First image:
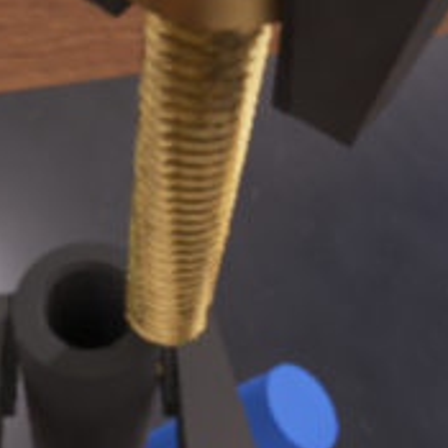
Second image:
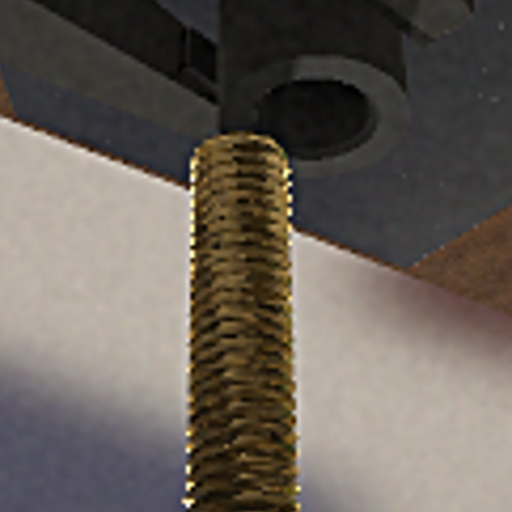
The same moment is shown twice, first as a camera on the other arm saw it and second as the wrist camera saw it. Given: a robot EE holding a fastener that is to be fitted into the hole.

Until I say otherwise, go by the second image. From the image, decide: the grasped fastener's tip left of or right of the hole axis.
left

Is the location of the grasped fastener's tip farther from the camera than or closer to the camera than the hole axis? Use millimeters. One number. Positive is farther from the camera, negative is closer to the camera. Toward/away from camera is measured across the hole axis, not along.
6.8
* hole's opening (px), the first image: (89, 304)
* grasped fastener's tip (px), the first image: (166, 309)
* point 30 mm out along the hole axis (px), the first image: (89, 168)
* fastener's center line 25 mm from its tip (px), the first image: (181, 200)
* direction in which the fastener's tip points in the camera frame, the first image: [0.00, 0.72, 0.70]
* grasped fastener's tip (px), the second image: (239, 159)
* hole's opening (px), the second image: (313, 121)
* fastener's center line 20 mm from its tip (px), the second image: (241, 300)
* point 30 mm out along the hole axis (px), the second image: (324, 348)
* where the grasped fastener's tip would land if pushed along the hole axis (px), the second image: (239, 158)
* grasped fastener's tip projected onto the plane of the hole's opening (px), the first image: (166, 310)

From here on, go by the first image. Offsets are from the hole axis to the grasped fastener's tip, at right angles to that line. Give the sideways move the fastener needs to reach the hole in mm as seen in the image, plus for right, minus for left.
-11.2 mm

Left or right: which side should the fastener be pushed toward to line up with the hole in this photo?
left

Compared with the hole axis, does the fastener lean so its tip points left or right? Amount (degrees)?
0°
